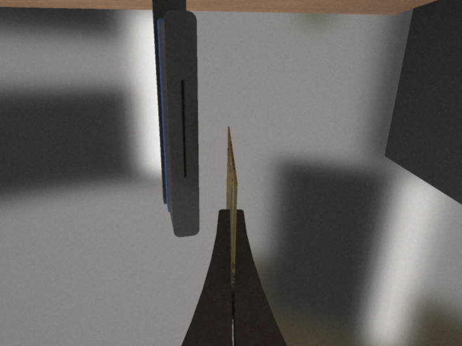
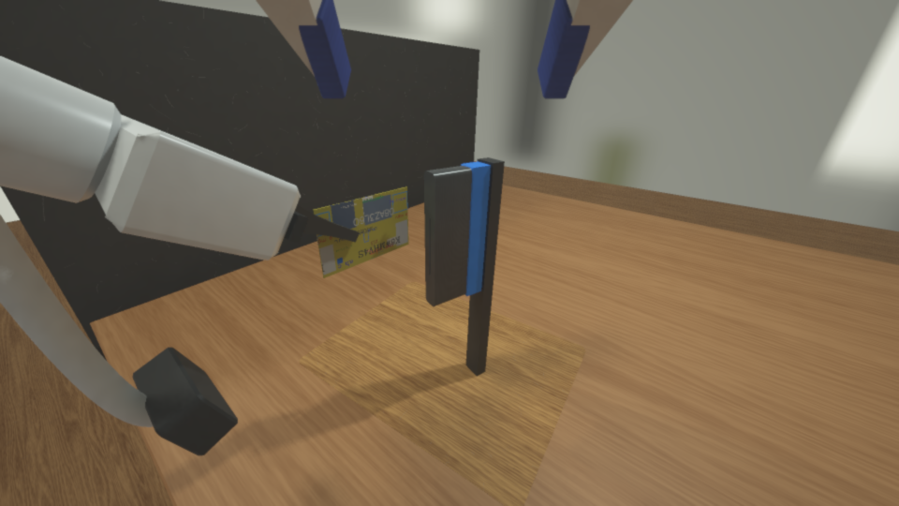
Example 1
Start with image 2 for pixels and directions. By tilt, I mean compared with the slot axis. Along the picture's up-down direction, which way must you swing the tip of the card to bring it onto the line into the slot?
Downward
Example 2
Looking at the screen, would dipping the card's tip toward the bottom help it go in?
Yes
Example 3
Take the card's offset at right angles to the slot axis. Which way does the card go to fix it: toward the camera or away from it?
Toward the camera, 10.6 mm.
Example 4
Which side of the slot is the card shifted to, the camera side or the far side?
The far side, 10.6 mm.
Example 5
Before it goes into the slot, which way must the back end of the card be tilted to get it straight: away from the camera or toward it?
The back end must be tilted 12° away from the camera.
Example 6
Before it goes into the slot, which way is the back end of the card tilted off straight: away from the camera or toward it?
The back end is tilted 12° toward the camera.
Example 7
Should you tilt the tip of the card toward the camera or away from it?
toward
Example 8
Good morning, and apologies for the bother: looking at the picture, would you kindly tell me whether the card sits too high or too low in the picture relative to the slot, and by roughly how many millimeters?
Too high, by 31.5 mm
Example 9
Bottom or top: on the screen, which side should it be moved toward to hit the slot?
bottom
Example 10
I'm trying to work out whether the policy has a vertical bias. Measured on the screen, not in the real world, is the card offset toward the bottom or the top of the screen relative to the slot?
Top
